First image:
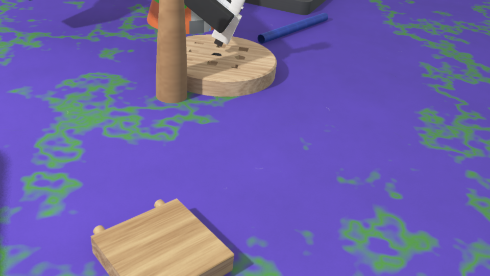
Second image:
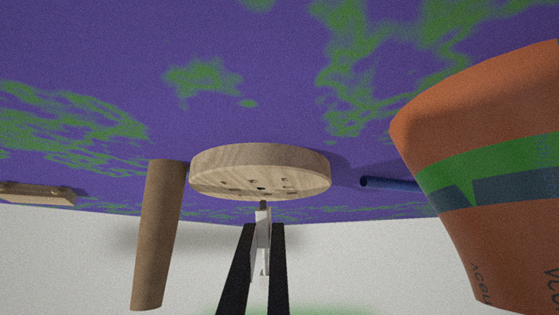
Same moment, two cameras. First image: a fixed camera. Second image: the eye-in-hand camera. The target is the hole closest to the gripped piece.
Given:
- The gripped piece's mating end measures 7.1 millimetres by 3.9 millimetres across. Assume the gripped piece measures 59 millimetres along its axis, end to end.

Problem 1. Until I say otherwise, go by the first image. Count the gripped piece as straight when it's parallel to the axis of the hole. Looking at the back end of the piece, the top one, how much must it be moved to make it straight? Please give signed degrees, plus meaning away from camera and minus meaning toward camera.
+5.2°

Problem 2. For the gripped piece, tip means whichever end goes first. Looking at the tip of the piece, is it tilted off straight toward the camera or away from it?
Away

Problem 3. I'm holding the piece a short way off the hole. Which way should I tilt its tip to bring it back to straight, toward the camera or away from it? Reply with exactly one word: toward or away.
toward

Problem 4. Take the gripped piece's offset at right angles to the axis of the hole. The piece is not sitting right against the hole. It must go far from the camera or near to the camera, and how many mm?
Near to the camera, by 1.2 mm.

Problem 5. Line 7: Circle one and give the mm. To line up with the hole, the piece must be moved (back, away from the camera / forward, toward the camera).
Forward, toward the camera, 1.2 mm

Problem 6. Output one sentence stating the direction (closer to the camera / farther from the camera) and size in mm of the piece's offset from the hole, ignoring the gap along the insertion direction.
The piece is 1.2 mm farther from the camera.

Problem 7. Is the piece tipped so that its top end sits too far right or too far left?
right

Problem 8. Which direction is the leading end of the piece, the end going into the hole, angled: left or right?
left

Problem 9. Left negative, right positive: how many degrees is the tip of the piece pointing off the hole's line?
-19.9°
